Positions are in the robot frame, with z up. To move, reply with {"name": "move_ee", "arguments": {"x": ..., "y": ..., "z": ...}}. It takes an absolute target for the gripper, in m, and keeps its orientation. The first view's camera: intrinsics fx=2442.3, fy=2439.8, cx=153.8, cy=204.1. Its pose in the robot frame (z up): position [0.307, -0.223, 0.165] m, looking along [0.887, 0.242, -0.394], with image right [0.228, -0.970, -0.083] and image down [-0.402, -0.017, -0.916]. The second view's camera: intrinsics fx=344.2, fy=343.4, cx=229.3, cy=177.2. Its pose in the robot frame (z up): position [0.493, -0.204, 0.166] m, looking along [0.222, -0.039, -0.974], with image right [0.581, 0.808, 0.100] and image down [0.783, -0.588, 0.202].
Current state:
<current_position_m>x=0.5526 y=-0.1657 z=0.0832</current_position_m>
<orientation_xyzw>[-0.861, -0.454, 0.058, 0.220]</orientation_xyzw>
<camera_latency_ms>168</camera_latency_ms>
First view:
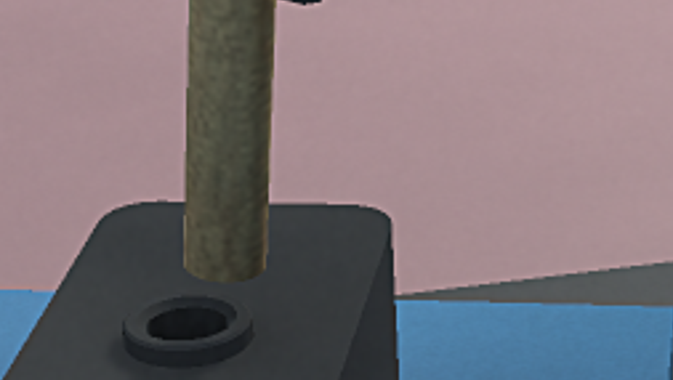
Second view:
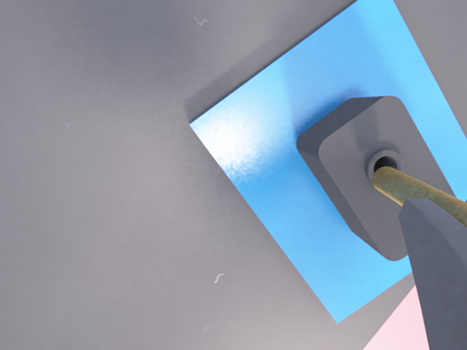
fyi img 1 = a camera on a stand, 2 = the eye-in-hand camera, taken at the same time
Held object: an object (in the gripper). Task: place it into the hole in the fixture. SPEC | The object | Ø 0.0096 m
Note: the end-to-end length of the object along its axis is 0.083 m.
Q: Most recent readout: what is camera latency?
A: 168 ms
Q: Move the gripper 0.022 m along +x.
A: {"name": "move_ee", "arguments": {"x": 0.5746, "y": -0.1657, "z": 0.0832}}
